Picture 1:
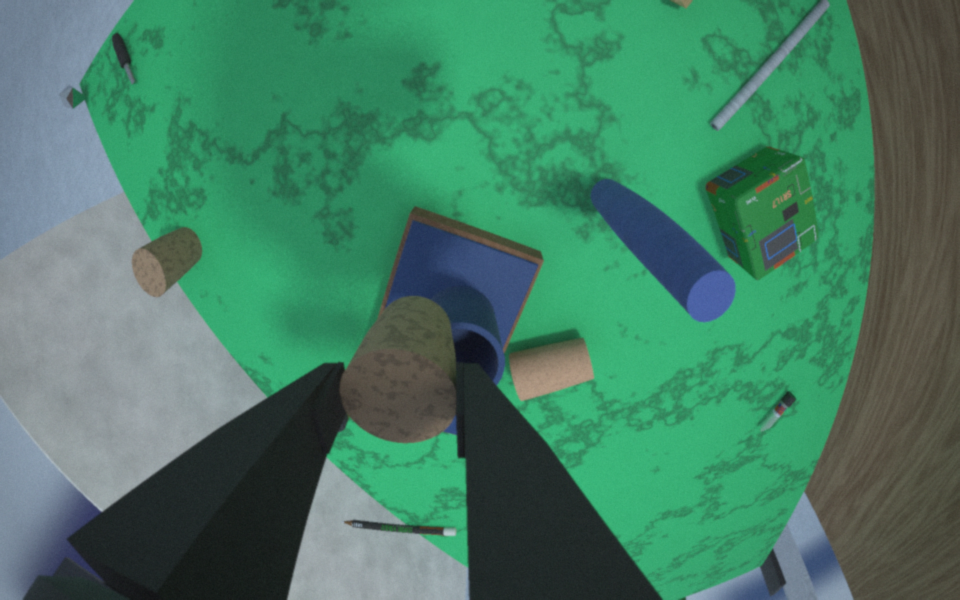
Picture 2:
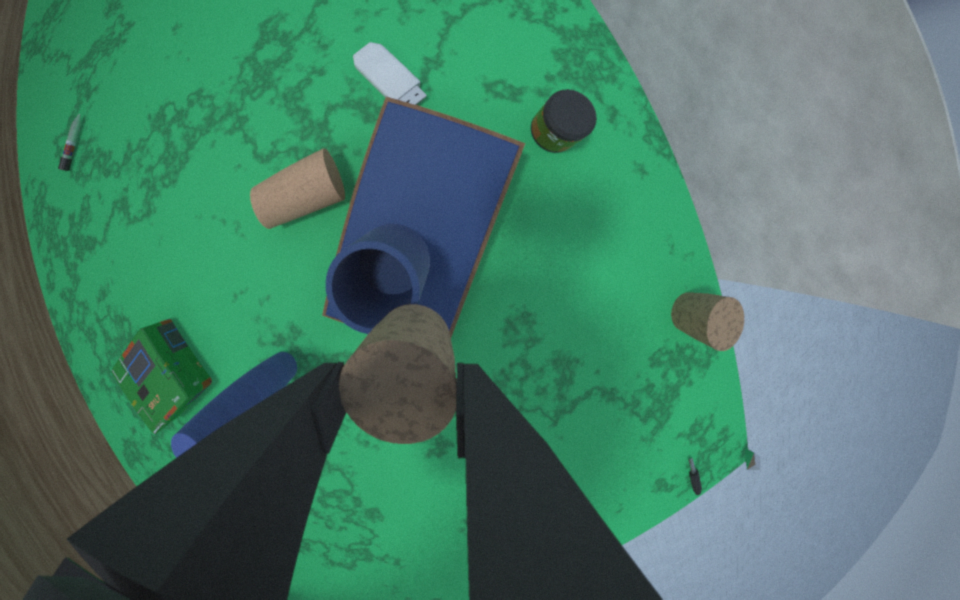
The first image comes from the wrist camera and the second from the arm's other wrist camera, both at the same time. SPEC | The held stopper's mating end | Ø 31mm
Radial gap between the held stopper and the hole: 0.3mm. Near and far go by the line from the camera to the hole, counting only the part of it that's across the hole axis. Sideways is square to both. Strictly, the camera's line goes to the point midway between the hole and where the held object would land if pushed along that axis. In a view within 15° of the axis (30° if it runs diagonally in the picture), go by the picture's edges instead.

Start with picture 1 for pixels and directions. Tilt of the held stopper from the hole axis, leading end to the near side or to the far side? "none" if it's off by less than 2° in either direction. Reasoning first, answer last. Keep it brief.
Leading end at (414, 329)
30 mm back along its center line: (403, 375)
If it were straight, that would be at (403, 370)
The difference has a component of 5.4 px to the far side
At about 2.86 px/mm, that's 5.4 / 2.86 = 1.9 mm
Its tail end leans asin(1.9 / 30) = 4° that way, so its leading end points to the near side
Final answer: near side

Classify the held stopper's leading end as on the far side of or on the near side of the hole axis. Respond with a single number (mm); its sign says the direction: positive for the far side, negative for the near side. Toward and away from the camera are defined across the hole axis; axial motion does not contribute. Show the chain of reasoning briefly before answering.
Picture 1: leading end at (414, 329), hole at (459, 364)
Picture 2: leading end at (414, 338), hole at (371, 289)
Let g be the gap along the axis, d the offset away from picture 1's camera, and s the offset to the right in picture 1
s ≈ -18.5 mm
In picture 1 it looks -12.7 mm out along the axis: 0.49 g + 0.87 d + 0.11 s = -12.7
In picture 2 it looks 5.1 mm out along the axis: 0.38 g - 0.79 d + 0.47 s = 5.1
Solving: g = 5.0 mm, d = -15.1 mm
Final answer: -15.1

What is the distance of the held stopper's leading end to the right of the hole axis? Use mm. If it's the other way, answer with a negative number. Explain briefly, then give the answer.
Leading end at (414, 329), hole at (459, 364)
Gap along the axis ≈ 5.0 mm
Pushed straight in, it lands at (416, 324)
Its miss has a component of 47.6 px left
Scale that way ≈ 2.57 px/mm
Offset = 47.6 / 2.57 = 18.5 mm
Final answer: -18.5

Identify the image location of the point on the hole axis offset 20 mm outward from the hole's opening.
(458, 392)

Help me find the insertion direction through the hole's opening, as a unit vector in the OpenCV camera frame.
[-0.04, -0.33, 0.94]

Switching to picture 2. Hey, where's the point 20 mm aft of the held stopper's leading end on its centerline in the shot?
(407, 361)

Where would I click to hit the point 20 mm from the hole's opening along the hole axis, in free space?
(357, 308)

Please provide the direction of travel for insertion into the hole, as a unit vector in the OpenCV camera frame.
[-0.04, -0.33, 0.94]

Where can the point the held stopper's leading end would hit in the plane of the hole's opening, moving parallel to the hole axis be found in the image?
(415, 333)
